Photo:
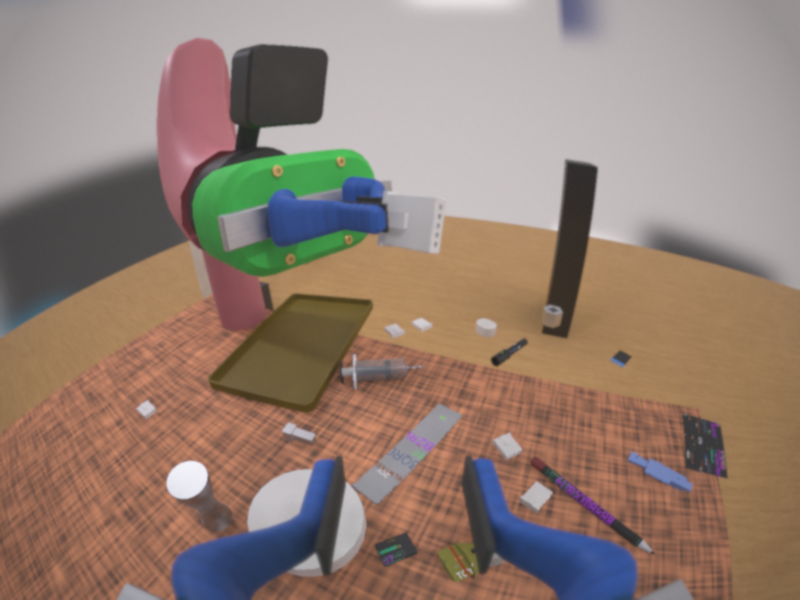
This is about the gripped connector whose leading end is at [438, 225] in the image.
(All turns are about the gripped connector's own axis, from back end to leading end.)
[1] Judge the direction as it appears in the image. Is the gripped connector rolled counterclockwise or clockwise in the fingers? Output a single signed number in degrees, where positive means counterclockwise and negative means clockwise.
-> -15

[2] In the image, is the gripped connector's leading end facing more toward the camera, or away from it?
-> Toward
